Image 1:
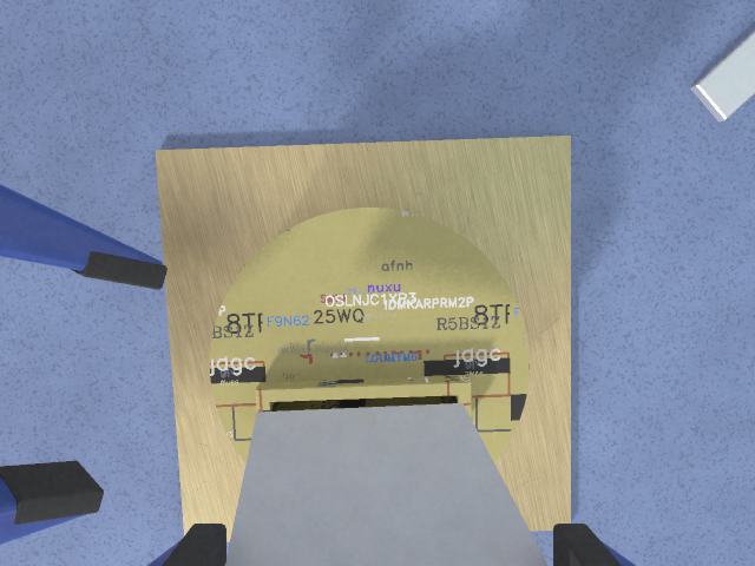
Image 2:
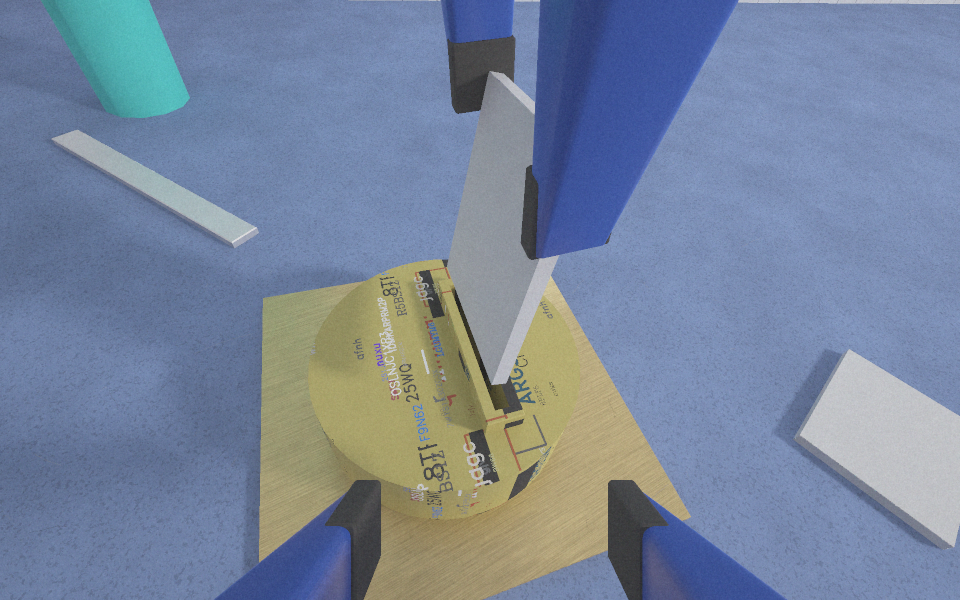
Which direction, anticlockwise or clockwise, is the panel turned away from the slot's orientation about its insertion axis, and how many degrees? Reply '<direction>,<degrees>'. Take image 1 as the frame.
clockwise,2

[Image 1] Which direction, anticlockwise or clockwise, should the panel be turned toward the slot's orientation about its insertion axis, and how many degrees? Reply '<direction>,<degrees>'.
anticlockwise,2

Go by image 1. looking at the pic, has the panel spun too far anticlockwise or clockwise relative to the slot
clockwise

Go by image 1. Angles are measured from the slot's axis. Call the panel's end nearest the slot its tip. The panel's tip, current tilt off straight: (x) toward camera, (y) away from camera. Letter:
x

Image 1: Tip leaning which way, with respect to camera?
Toward the camera.

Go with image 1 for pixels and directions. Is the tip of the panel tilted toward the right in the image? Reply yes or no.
no

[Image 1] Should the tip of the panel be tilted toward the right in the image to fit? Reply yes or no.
yes

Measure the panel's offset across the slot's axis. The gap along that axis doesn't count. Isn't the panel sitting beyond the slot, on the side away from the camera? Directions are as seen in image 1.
No

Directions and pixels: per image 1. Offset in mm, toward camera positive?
2.6 mm

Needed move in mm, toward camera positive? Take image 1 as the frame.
-2.6 mm
